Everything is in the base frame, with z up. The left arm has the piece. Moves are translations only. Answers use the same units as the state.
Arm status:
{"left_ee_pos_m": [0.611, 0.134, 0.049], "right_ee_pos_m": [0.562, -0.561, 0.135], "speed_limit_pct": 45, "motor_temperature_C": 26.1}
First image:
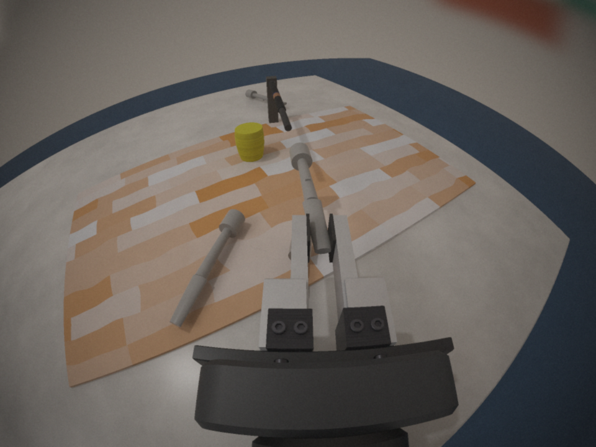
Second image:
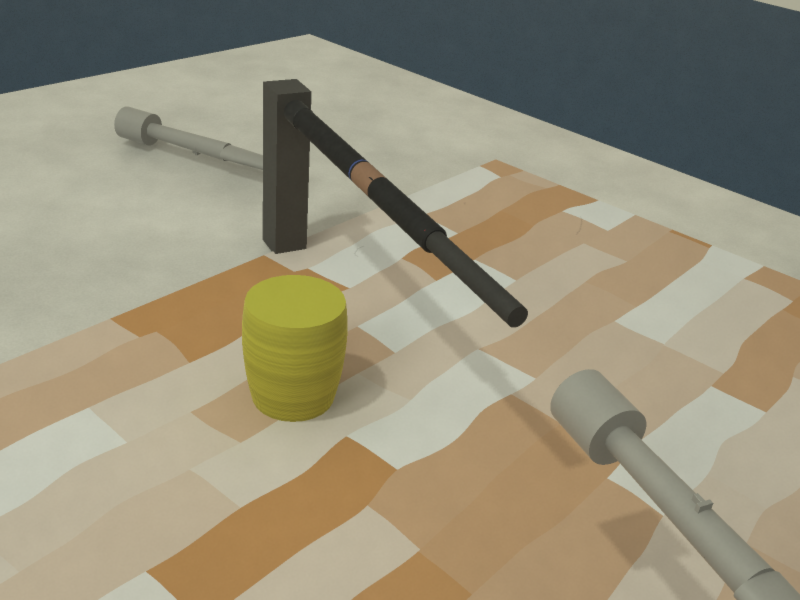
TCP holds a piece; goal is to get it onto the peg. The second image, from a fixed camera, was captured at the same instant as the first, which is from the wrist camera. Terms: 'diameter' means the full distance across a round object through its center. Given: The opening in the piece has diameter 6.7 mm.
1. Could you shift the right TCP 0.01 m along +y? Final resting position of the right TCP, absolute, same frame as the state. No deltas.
[0.562, -0.551, 0.135]
